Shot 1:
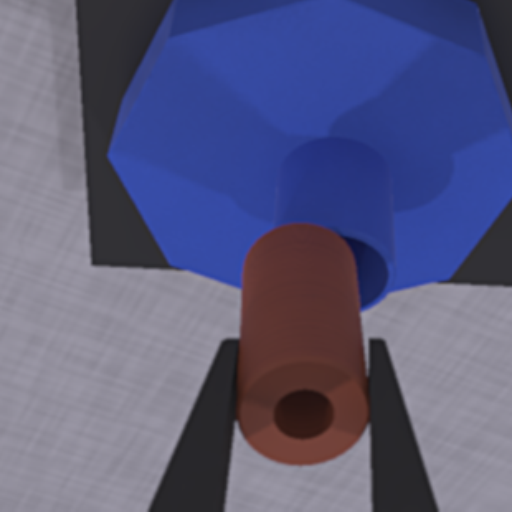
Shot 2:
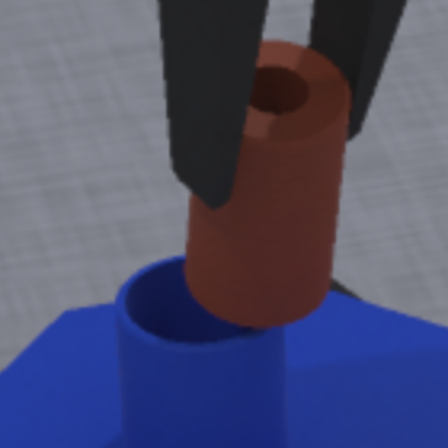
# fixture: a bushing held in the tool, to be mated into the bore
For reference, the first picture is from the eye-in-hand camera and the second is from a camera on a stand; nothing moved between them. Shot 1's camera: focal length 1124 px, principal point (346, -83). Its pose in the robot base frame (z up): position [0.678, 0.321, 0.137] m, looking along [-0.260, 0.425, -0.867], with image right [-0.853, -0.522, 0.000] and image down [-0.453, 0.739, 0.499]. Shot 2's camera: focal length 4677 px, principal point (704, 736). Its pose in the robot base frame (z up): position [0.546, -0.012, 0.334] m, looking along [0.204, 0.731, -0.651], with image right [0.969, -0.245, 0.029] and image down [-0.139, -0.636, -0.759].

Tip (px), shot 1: (299, 271)
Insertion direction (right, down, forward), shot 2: [-0.03, 0.76, 0.65]
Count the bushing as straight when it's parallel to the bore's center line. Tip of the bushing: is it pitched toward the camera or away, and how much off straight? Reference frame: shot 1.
Away, 12°
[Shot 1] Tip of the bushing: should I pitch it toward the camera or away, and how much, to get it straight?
Toward, 12°
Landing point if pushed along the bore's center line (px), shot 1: (300, 253)
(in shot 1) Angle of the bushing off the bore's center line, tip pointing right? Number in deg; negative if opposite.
-3
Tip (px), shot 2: (258, 273)
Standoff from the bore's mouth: 4 mm
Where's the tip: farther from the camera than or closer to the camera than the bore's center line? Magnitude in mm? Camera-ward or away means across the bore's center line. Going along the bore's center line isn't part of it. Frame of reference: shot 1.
5 mm closer
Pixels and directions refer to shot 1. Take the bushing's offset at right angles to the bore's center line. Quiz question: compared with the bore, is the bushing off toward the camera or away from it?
Toward it
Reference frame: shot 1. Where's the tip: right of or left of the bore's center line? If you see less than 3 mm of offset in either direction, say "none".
Left
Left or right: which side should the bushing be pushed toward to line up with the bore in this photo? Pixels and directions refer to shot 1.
right
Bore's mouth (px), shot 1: (333, 275)
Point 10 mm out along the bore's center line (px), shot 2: (195, 229)
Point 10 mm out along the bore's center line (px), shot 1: (332, 327)
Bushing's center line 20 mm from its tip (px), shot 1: (302, 361)
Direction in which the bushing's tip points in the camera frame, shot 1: [-0.06, -0.30, 0.95]
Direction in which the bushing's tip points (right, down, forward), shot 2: [-0.14, 0.61, 0.78]
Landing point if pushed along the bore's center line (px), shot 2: (259, 300)
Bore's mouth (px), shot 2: (199, 299)
